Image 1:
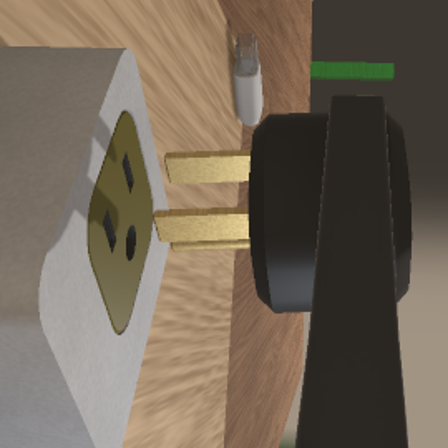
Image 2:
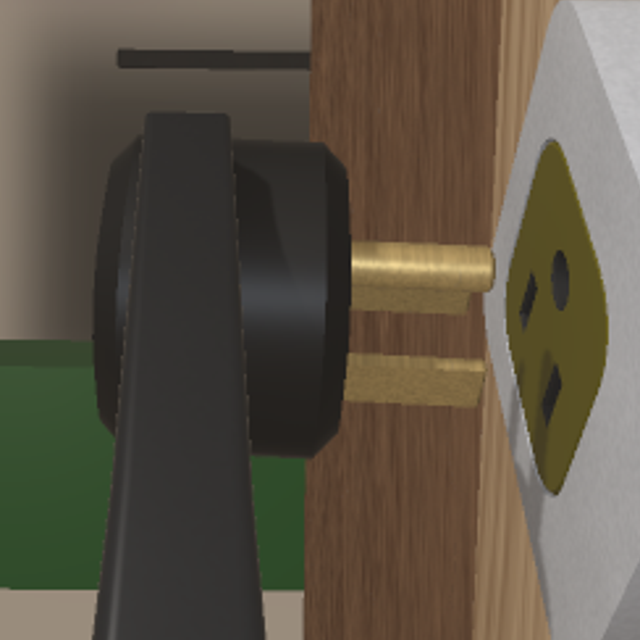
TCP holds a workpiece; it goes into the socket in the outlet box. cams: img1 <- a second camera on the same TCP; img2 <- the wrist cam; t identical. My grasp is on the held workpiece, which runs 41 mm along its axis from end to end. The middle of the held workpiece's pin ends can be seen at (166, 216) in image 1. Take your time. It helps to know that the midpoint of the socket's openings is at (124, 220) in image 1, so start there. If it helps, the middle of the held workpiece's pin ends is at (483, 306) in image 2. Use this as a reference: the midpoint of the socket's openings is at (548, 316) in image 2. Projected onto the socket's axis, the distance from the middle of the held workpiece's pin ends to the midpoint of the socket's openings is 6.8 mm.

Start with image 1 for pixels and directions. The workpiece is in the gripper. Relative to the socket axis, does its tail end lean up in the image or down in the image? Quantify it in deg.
3° up
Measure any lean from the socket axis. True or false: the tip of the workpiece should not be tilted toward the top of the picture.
False
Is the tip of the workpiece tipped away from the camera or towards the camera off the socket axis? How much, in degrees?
1° towards
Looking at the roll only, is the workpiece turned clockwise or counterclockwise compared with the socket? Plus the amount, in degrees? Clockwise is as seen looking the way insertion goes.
0°
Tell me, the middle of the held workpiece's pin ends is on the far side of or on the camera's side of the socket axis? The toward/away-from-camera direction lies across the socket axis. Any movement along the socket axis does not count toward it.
Far side
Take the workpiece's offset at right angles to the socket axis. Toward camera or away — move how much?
1 mm toward the camera.
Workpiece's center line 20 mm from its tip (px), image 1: (284, 211)
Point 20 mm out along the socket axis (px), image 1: (243, 223)
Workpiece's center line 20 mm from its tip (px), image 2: (297, 297)
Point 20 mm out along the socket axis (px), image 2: (362, 314)
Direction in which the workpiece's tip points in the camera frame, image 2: [1.00, 0.04, -0.04]
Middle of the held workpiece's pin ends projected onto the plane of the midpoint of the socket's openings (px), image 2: (546, 307)
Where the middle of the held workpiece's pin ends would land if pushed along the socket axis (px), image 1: (126, 215)
